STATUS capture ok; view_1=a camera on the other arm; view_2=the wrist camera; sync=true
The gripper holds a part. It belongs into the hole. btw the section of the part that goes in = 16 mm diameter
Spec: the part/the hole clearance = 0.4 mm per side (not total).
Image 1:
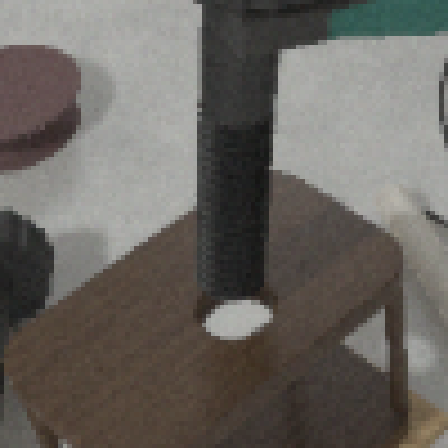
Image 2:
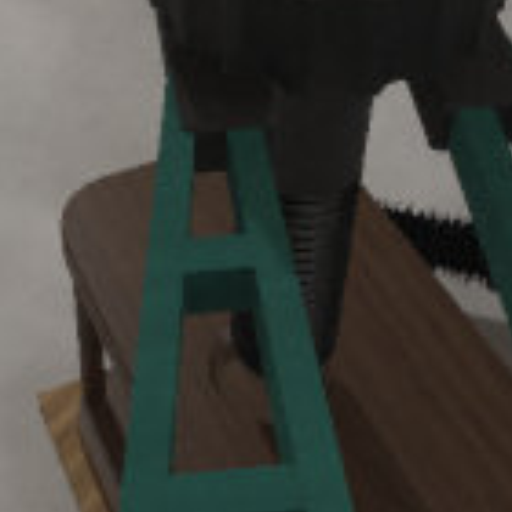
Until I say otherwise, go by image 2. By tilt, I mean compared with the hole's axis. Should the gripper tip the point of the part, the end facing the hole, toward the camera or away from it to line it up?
Toward the camera
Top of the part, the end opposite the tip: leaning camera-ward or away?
Camera-ward
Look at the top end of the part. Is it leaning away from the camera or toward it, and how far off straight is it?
Toward the camera, 9 degrees
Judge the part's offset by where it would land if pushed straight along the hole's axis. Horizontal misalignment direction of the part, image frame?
right
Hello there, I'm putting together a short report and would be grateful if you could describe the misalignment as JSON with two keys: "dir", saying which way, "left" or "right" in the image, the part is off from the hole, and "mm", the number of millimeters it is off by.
{"dir": "right", "mm": 2}
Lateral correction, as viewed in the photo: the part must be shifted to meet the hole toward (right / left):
Left
